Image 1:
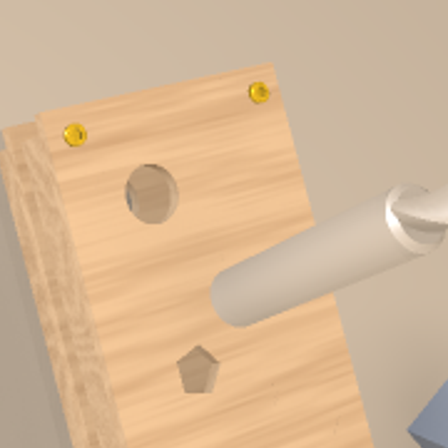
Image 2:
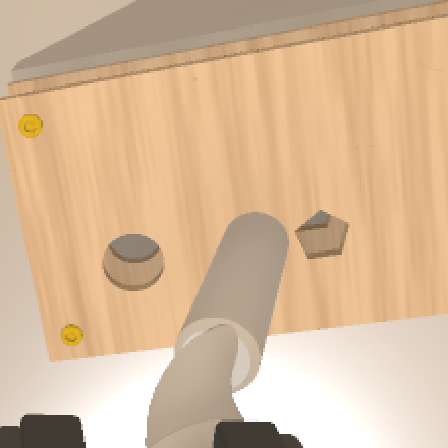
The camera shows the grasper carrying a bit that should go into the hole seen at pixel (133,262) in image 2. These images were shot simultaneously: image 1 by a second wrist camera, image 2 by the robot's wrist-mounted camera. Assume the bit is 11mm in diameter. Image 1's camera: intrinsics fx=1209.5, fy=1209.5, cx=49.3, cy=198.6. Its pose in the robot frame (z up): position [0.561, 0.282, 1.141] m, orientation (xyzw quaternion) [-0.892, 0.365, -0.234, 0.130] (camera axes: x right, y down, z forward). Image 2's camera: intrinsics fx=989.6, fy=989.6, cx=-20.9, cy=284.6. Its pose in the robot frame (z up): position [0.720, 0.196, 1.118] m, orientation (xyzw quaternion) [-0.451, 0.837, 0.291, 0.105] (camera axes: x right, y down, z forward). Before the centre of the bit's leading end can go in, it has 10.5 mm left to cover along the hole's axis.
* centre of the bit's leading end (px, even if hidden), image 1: (233, 299)
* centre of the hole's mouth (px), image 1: (152, 194)
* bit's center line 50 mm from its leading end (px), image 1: (416, 217)
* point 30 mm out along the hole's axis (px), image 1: (241, 171)
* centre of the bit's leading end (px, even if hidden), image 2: (256, 240)
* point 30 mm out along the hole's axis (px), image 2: (130, 327)
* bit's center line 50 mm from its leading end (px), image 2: (216, 357)
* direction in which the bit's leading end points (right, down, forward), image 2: [0.35, -0.34, 0.87]
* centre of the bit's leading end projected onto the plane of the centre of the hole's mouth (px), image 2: (250, 221)
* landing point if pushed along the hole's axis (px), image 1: (202, 301)
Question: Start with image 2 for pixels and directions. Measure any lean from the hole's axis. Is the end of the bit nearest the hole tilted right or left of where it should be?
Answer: right
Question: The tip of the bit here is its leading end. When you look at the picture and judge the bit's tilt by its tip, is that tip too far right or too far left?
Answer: The tip is too far right.
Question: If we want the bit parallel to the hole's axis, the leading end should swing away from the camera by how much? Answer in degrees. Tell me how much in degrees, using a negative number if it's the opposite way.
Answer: -3
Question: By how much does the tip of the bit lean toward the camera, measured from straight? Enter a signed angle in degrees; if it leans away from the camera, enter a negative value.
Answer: -3°
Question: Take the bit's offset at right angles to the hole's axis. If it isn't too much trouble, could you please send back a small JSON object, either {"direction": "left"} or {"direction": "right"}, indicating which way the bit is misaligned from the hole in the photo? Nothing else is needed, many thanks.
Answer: {"direction": "right"}
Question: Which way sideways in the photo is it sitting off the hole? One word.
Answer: right
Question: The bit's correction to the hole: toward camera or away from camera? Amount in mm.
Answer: Away from camera, 5.4 mm.
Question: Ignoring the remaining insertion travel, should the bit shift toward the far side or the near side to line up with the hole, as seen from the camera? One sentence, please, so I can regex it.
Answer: It should shift toward the far side.
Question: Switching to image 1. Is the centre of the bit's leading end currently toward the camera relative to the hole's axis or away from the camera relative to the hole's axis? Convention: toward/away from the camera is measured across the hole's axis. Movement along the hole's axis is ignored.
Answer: away
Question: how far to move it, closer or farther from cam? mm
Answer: closer, 6.9 mm
